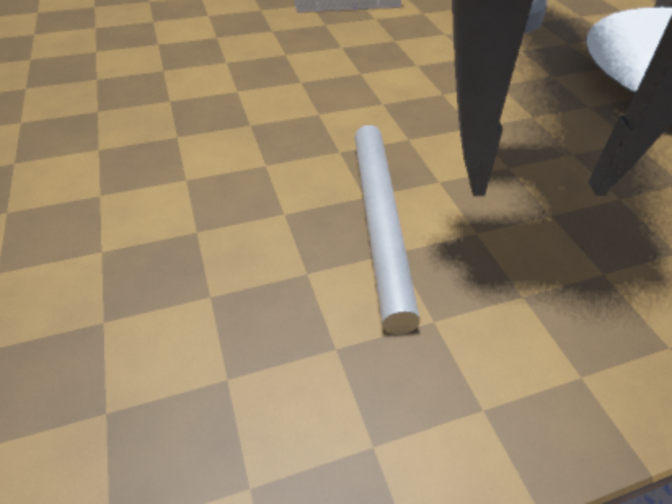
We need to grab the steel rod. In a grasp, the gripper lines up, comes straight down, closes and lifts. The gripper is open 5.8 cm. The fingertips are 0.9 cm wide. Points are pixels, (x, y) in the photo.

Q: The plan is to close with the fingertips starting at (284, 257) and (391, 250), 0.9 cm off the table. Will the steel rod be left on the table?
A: Yes
